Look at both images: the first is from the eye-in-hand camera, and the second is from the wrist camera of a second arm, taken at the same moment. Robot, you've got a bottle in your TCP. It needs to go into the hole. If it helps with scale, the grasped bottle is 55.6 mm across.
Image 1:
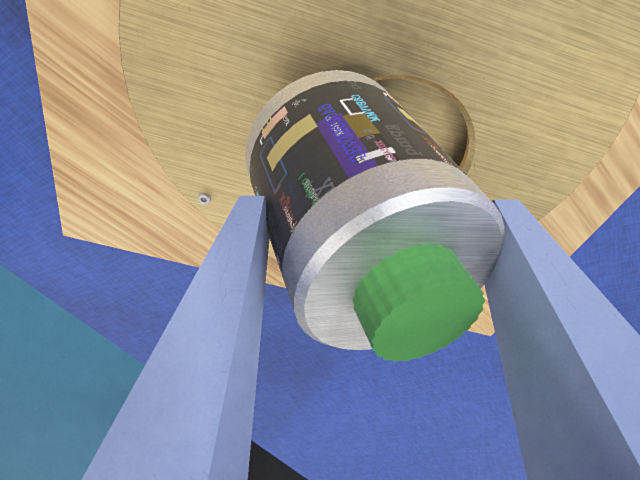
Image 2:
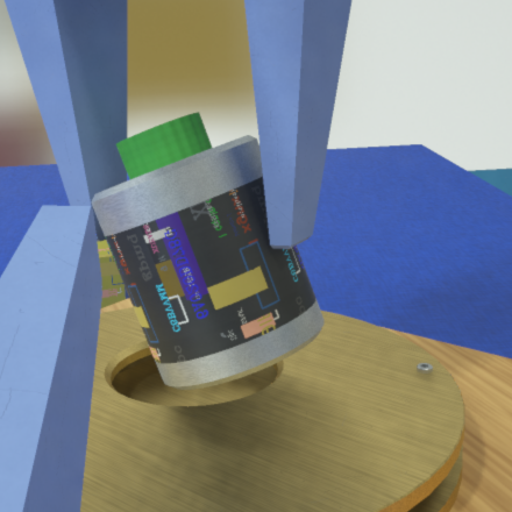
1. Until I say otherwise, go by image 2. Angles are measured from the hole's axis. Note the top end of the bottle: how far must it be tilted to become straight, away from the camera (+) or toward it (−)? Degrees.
-10.4°

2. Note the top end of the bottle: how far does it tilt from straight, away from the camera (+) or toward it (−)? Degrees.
10.4°

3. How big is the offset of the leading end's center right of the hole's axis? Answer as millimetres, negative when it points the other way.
17

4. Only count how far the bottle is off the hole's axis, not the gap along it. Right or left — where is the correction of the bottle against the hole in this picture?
Left

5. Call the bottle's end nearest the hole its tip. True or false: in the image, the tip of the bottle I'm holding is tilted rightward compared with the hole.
True

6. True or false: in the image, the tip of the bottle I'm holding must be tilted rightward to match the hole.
False

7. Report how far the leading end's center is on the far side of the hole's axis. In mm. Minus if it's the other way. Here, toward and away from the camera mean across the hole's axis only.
-20
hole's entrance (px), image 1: (389, 156)
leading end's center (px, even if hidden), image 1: (323, 147)
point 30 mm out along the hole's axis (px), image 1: (394, 205)
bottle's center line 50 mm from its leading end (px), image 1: (380, 243)
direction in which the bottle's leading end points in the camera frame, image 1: [-0.30, -0.66, 0.69]
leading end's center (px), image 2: (245, 355)
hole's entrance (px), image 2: (194, 365)
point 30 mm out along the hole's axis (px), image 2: (189, 284)
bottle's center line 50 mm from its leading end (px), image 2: (189, 211)
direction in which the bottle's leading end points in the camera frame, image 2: [0.36, 0.92, 0.15]
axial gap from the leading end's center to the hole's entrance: 12 mm
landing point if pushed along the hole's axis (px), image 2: (246, 387)
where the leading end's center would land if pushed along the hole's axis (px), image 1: (325, 130)

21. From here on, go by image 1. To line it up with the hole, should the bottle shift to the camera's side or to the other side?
the other side

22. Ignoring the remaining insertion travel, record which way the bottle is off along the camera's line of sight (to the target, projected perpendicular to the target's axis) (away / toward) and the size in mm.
Toward, 12 mm
